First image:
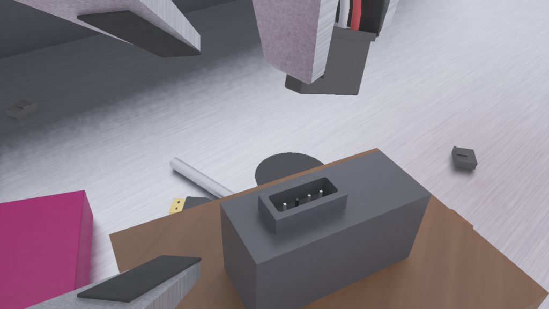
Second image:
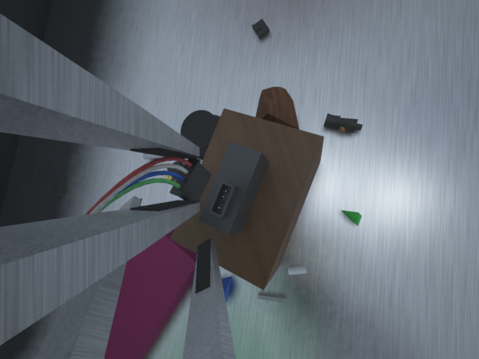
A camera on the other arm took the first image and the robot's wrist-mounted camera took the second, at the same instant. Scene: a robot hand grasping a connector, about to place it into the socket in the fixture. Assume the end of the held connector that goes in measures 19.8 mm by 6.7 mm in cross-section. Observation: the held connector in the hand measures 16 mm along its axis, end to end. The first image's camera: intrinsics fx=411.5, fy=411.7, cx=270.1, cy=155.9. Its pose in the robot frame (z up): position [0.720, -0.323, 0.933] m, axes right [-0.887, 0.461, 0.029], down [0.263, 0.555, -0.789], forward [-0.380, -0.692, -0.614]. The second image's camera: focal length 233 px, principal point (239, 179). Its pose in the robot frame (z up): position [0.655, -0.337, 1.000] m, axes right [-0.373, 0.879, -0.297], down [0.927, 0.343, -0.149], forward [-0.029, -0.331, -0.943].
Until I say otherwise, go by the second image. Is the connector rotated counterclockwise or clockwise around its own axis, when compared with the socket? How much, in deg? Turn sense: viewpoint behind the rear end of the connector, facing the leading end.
5° counterclockwise
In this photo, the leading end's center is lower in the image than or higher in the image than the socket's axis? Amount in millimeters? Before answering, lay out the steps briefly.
Leading end at (200, 188), socket at (221, 199)
Gap along the axis ≈ 32.6 mm
Pushed straight in, it lands at (221, 193)
Its miss has a component of 5.2 px up in the image
Scale that way ≈ 1.44 px/mm
Offset = 5.2 / 1.44 = 3.6 mm
=> 3.6 mm higher
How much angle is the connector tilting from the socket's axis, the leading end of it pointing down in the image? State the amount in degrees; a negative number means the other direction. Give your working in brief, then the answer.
Leading end at (200, 188)
10 mm back along its center line: (190, 180)
If it were straight, that would be at (191, 186)
The difference has a component of 5.6 px up in the image
At about 1.9 px/mm, that's 5.6 / 1.9 = 2.9 mm
Its rear end leans asin(2.9 / 10) = 17° that way, so its leading end points down in the image
=> 17
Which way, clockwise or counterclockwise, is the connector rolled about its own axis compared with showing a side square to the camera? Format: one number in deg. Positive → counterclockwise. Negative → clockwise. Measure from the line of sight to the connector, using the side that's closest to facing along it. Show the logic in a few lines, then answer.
Across its leading end, its midline runs from (192, 204) to (207, 173)
Square to the camera, that would run from (188, 202) to (211, 175)
So it's rolled about 18° counterclockwise
=> 18
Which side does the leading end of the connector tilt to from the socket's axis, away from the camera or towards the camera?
towards
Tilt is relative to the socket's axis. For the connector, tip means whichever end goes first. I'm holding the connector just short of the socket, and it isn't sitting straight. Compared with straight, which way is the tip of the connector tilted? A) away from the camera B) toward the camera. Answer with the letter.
B
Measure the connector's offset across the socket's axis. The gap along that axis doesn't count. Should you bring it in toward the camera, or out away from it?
In toward the camera
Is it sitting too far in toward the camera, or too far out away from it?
Too far out away from it
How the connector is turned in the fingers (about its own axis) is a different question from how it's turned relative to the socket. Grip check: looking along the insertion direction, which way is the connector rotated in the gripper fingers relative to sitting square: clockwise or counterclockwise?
Clockwise
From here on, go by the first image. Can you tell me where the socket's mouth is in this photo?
(303, 193)
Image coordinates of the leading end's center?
(322, 91)
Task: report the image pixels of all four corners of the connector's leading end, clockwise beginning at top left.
(283, 87), (341, 89), (359, 95), (299, 94)
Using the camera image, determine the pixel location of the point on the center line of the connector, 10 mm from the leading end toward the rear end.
(330, 51)
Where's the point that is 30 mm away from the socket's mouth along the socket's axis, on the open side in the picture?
(313, 106)
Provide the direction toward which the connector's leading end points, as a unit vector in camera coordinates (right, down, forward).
[-0.16, 0.93, 0.34]
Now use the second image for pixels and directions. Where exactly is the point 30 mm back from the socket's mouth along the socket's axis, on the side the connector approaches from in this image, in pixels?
(202, 195)
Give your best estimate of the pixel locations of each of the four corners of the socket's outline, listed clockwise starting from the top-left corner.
(222, 183), (231, 187), (220, 215), (211, 210)
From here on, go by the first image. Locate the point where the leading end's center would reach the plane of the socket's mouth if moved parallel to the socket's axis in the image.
(310, 187)
